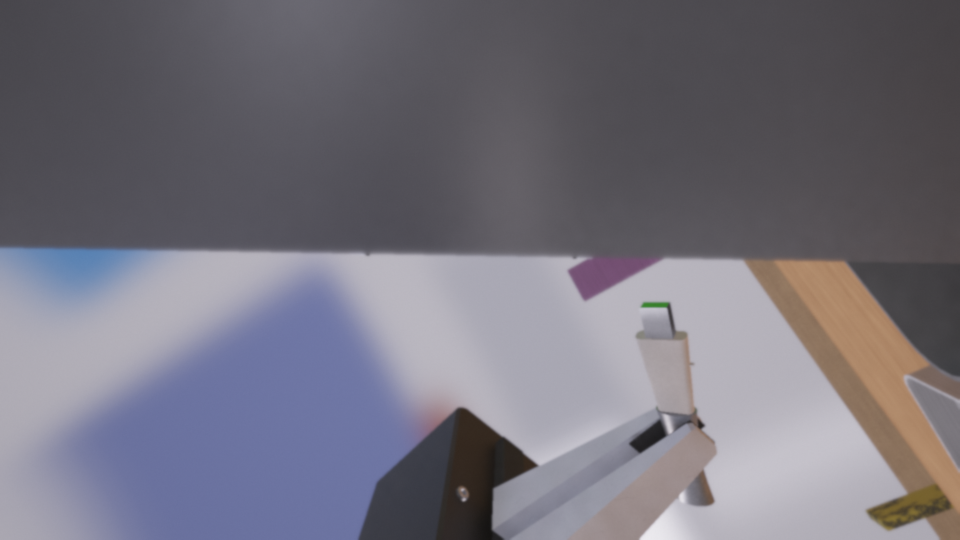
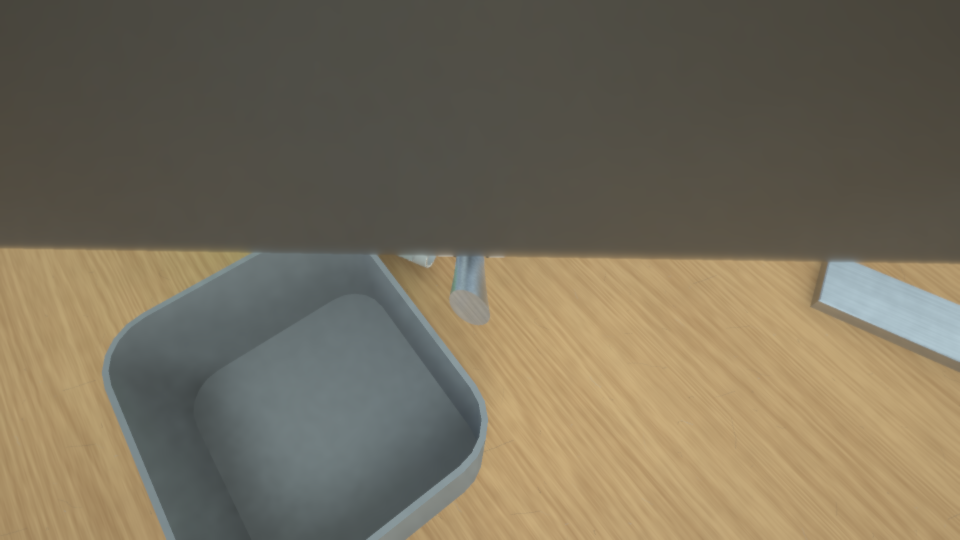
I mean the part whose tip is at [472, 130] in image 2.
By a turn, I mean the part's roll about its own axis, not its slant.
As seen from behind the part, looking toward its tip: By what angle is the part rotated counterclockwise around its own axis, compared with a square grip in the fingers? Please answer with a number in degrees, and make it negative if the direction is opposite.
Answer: 30
